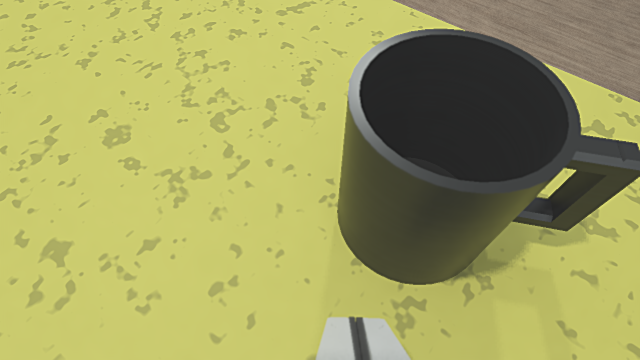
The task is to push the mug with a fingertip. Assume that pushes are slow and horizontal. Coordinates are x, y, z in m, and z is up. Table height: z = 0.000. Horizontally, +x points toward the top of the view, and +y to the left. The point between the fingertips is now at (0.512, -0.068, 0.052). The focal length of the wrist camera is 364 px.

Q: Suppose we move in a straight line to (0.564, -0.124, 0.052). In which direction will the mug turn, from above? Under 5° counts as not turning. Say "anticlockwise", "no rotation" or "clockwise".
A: anticlockwise

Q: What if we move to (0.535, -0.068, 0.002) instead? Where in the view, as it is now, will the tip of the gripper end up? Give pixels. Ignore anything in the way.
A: (342, 293)

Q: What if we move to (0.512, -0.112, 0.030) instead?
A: (480, 339)

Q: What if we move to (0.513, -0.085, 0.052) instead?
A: (414, 323)

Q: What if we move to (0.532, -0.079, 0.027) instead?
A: (376, 283)
